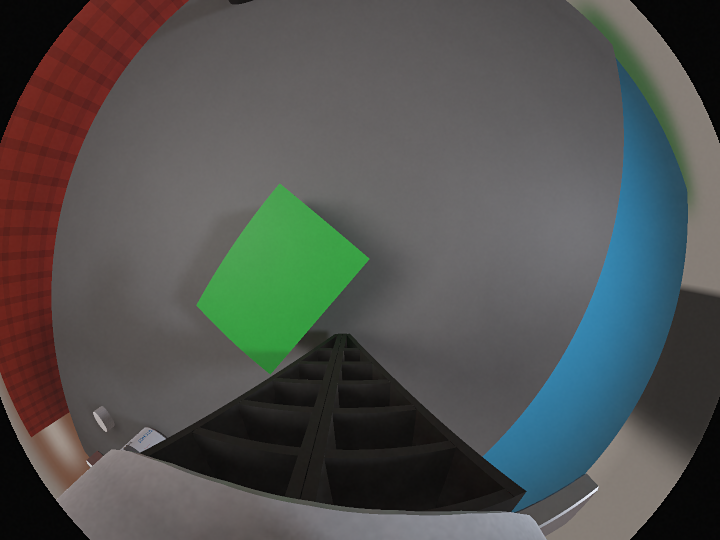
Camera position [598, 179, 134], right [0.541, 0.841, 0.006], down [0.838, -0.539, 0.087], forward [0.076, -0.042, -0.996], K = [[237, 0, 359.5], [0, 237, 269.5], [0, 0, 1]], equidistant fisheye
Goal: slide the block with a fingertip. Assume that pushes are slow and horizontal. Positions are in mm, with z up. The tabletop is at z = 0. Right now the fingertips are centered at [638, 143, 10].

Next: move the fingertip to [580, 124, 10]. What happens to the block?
It slides, and turns clockwise by about 50° (seen from above).

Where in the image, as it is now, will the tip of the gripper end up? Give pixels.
[258, 276]

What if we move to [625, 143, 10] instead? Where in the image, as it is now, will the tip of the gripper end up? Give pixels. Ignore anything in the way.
[329, 326]

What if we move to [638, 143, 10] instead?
[343, 344]

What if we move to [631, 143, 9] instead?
[335, 333]
